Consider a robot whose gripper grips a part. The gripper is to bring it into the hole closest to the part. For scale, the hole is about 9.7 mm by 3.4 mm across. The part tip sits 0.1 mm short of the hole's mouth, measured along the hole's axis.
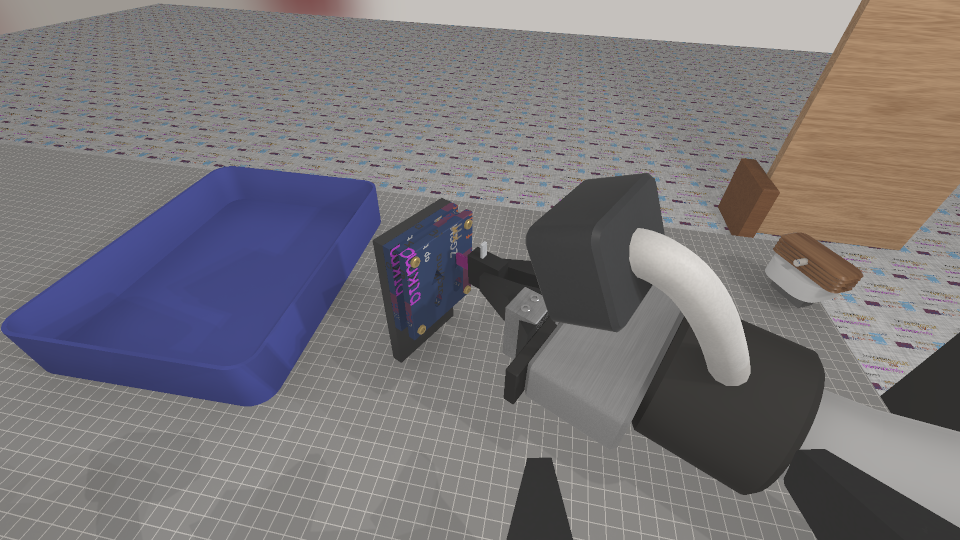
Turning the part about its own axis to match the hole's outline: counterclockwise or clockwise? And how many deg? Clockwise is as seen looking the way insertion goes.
Can't tell exactly from this view: somewhere between 16° clockwise and 14° counterclockwise. A closer look or another angle would help.
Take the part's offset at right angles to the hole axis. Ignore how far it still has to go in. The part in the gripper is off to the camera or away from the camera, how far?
To the camera, 2.1 mm.
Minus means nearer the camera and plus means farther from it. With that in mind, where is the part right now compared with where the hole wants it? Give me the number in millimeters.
-2.1 mm
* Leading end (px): (457, 257)
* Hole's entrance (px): (457, 261)
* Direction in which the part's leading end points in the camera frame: [-0.80, -0.41, 0.44]
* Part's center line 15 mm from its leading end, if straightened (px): (477, 267)
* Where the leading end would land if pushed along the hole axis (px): (457, 257)
